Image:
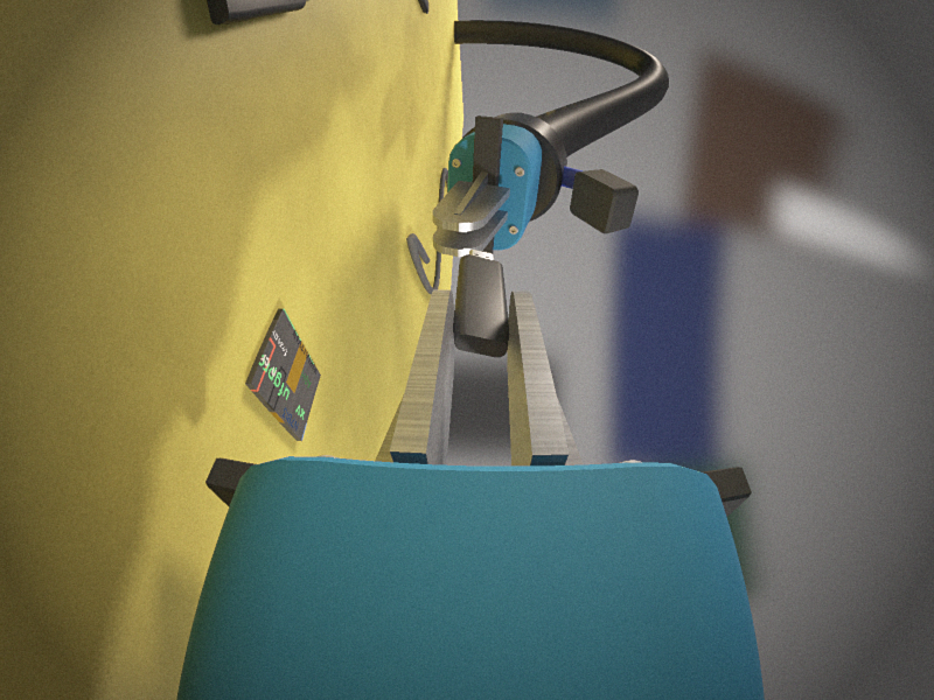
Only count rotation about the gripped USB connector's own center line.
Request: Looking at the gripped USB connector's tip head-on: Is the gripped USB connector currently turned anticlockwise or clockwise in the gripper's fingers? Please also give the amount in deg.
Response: Anticlockwise, 15 deg
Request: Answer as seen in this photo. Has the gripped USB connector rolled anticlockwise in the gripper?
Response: No
